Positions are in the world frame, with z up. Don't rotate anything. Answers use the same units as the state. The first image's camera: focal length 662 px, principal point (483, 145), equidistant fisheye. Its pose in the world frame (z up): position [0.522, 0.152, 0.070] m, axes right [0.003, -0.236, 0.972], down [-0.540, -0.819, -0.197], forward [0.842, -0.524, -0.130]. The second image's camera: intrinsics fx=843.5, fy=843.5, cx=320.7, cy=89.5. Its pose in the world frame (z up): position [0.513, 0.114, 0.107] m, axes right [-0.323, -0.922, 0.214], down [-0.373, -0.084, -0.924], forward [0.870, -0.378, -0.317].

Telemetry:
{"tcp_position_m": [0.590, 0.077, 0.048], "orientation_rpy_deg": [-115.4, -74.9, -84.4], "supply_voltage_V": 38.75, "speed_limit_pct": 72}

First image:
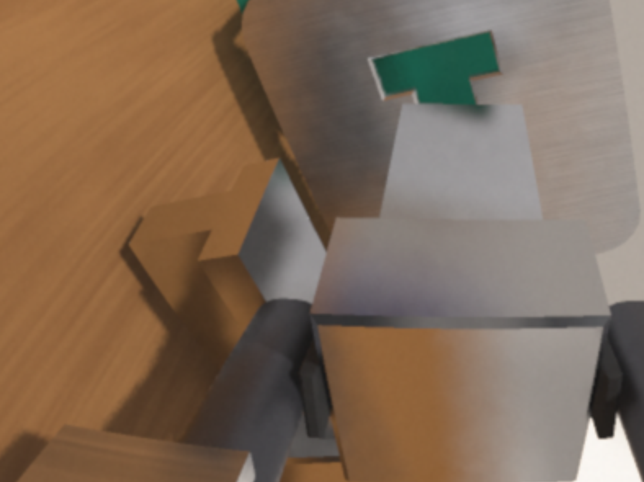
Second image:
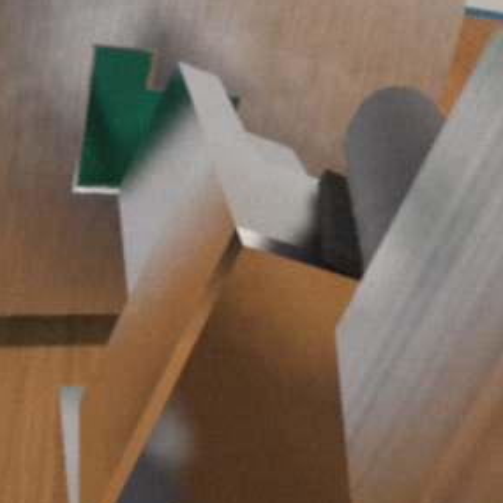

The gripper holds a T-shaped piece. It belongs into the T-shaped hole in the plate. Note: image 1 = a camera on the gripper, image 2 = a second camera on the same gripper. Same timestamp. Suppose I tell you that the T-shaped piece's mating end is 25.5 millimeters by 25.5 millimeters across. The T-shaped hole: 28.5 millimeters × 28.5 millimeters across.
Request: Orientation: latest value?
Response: [-115.4, -74.9, -84.4]
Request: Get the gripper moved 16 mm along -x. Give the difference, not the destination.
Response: [-0.016, 0.000, 0.000]
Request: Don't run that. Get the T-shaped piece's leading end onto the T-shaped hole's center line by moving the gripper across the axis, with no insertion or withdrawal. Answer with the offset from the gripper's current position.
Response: [0.000, 0.006, -0.003]
